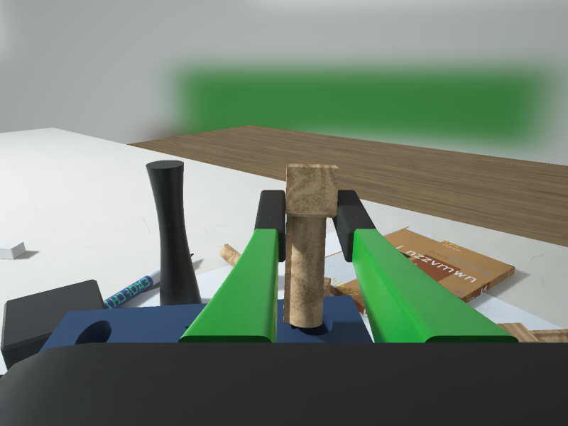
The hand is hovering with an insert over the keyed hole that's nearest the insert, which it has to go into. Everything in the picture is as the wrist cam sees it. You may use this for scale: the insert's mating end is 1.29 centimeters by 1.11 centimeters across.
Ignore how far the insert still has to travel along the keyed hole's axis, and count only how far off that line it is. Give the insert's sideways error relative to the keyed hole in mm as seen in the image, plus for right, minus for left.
-3 mm

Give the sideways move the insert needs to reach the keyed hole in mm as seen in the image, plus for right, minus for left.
+3 mm

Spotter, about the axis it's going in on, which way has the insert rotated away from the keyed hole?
Clockwise

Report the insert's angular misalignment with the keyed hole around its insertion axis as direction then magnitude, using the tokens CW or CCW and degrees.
CW 6

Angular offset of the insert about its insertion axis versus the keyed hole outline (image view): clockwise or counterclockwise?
clockwise

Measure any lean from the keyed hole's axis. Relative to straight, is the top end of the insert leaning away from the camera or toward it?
It leans 16 degrees away from the camera.

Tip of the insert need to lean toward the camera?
No

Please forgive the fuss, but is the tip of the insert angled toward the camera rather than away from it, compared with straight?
Yes

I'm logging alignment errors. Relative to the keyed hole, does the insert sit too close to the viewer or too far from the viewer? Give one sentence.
It sits too close to the viewer.
